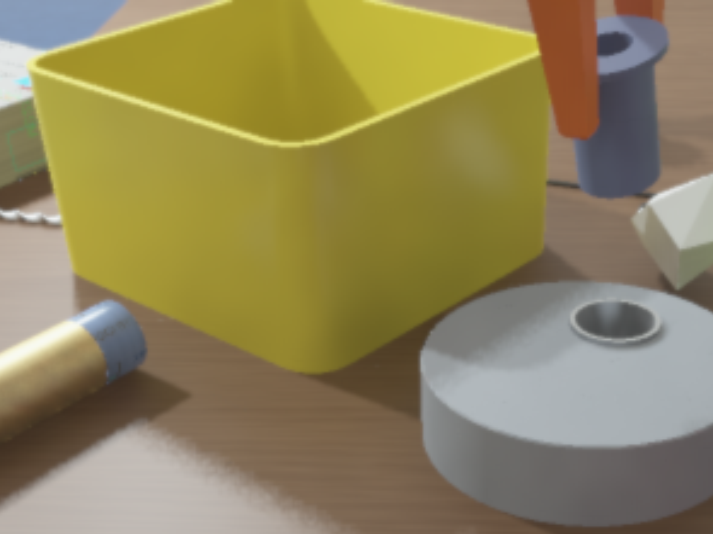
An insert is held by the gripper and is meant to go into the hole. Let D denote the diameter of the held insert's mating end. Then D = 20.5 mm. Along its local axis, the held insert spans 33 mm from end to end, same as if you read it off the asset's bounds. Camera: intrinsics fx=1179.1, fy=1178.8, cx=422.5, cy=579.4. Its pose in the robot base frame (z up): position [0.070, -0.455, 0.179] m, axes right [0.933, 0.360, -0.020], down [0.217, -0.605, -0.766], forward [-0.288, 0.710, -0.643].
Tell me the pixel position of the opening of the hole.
(615, 319)

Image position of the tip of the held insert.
(619, 175)

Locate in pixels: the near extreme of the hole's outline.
(613, 339)

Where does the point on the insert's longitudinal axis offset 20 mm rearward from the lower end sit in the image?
(612, 99)

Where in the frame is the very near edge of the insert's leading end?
(618, 198)

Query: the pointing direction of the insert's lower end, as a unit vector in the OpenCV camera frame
[0.21, 0.65, 0.73]

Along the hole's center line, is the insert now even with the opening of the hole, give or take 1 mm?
No

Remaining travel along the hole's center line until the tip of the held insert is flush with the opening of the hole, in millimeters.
40.6 mm

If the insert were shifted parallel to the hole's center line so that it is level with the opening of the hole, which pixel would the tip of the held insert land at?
(606, 322)

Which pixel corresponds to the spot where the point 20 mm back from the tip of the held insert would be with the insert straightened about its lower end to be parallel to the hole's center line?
(626, 93)

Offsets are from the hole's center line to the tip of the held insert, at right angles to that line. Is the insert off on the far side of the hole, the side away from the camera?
No

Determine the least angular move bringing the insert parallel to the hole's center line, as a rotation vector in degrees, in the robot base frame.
[-11, 7, 0]

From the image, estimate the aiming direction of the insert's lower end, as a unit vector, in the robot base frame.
[0.12, 0.20, -0.97]

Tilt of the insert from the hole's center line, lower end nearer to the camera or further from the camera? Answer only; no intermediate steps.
Further

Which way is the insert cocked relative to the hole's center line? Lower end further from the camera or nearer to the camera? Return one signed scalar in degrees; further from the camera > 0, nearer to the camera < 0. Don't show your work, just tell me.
+10

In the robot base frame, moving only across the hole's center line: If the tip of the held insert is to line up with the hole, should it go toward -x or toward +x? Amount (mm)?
1.8 mm +x

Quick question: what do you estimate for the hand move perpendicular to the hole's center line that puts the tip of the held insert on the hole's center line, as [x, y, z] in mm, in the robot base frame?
[1.8, 2.6, 0.0]

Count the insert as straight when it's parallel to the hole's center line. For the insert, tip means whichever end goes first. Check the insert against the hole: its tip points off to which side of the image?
Right
